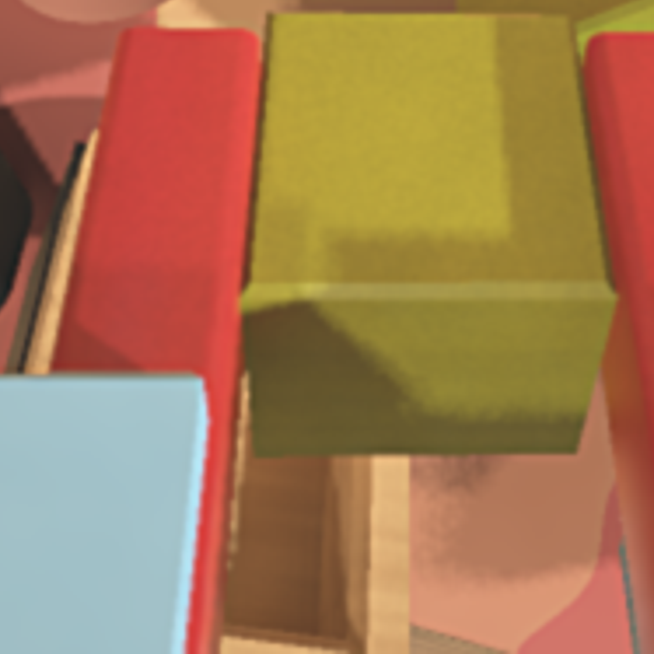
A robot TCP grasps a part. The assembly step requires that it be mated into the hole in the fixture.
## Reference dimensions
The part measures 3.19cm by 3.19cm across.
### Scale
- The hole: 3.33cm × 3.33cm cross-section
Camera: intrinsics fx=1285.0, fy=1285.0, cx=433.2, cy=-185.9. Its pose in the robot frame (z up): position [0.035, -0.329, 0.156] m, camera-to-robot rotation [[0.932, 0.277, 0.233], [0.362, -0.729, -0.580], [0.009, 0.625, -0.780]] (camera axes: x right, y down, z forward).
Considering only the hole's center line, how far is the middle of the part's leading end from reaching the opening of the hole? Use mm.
43.3 mm
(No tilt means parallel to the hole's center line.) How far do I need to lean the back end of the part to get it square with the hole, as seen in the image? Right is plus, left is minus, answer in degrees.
19°
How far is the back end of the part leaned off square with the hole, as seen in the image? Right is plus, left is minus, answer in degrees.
-19°
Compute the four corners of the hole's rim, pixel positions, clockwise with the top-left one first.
(126, 323), (361, 367), (352, 634), (74, 597)
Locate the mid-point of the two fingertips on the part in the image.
(420, 88)
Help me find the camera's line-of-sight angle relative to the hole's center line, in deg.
27°
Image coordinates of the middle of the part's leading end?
(413, 310)
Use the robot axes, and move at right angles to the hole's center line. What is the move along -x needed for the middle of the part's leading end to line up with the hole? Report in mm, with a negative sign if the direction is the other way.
8.1
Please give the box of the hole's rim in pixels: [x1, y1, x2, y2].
[74, 323, 361, 634]
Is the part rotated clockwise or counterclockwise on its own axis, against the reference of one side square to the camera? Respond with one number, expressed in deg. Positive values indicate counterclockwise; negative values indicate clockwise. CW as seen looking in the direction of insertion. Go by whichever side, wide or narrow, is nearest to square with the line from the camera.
5
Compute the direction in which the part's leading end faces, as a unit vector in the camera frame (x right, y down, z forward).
[-0.05, 0.77, 0.63]
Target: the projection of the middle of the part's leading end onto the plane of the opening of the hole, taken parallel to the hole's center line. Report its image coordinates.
(293, 480)
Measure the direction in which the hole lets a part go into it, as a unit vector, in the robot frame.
[0.00, -1.00, 0.00]
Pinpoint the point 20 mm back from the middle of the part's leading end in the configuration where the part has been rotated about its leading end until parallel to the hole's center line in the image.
(483, 208)
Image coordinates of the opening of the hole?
(233, 470)
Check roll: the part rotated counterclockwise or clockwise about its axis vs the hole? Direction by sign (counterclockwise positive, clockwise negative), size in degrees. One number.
1
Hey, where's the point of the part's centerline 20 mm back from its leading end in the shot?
(420, 202)
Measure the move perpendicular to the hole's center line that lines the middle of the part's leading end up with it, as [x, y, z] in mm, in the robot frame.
[-8.1, 0.0, -0.1]
